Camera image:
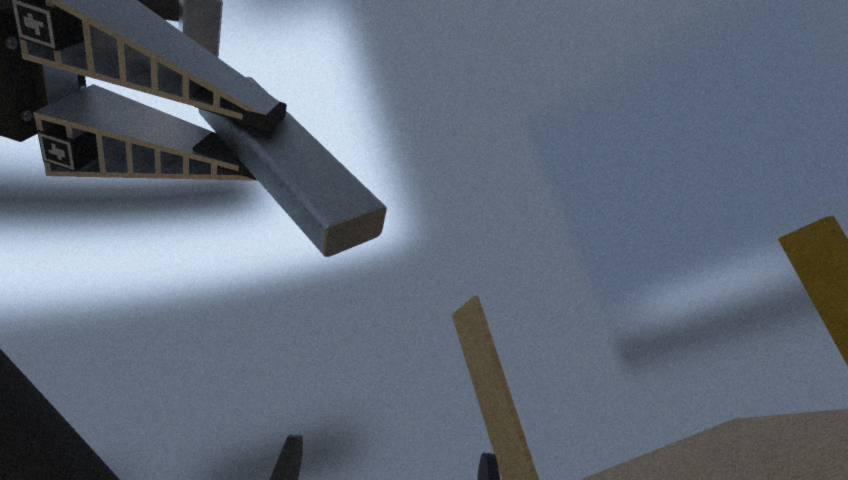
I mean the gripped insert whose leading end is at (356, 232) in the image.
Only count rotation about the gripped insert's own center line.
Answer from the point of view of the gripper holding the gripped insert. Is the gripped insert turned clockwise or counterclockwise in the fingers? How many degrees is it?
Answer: 7 degrees clockwise
